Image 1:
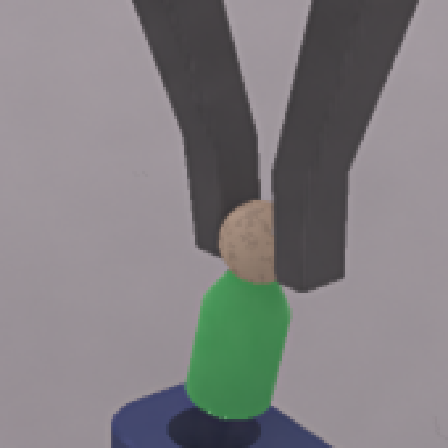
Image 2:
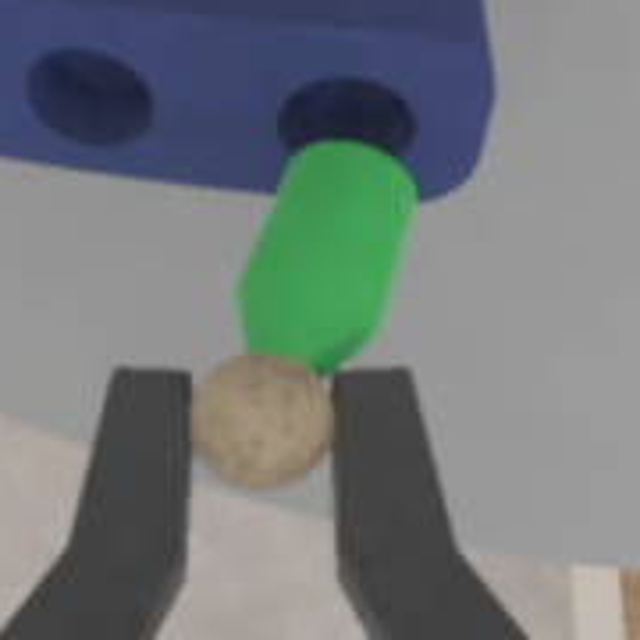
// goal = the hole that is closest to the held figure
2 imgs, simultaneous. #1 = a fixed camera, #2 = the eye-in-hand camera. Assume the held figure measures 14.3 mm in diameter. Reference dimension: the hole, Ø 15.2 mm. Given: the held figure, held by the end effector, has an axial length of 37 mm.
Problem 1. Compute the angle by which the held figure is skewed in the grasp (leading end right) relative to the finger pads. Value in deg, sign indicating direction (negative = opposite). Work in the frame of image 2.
19

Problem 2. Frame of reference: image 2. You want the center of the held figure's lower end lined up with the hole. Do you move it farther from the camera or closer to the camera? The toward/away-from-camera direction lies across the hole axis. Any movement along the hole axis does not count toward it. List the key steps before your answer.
Image 2: leading end at x=352, y=185, hole at x=346, y=128
Image 1: leading end at x=228, y=392, hole at x=214, y=429
Let g be the gap along the axis, d the offset away from image 2's camera, and s the offset to the right in image 2
s ≈ 1.0 mm
In image 2 it looks 6.3 mm out along the axis: 0.7 g + 0.71 d = 6.3
In image 1 it looks 2.2 mm across the axis (right is positive): 0.76 d - 0.65 s = 2.2
Solving: g = 5.2 mm, d = 3.8 mm
Final answer: Closer

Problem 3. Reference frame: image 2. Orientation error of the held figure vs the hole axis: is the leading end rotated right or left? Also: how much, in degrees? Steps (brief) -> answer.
Leading end at x=352, y=185
30 mm back along its center line: x=263, y=416
If it were straight, that would be at x=337, y=428
The difference has a component of 74.9 px left
At about 11.57 px/mm, that's 74.9 / 11.57 = 6.5 mm
Its back end leans asin(6.5 / 30) = 13° that way, so its leading end points right
Final answer: 13° right

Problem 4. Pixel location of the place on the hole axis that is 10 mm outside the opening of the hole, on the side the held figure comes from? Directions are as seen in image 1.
x=215, y=375

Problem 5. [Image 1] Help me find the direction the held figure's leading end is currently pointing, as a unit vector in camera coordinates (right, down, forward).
[-0.19, 0.76, 0.62]

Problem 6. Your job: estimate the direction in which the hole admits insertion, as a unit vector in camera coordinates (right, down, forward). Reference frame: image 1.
[-0.05, 0.87, 0.50]

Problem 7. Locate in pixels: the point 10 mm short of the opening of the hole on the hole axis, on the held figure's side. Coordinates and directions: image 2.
x=342, y=195

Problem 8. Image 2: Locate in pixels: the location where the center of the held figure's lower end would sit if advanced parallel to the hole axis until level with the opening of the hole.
x=354, y=152

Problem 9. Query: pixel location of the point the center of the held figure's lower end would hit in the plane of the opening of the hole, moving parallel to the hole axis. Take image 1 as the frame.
x=228, y=419

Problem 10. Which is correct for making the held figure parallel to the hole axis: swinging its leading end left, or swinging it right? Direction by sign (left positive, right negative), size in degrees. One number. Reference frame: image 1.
-8

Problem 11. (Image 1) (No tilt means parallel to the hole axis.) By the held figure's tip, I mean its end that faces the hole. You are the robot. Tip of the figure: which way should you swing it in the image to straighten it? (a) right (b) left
a

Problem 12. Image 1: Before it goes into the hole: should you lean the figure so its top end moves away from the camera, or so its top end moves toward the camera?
away

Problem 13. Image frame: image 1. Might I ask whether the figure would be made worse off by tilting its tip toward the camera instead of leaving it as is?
No
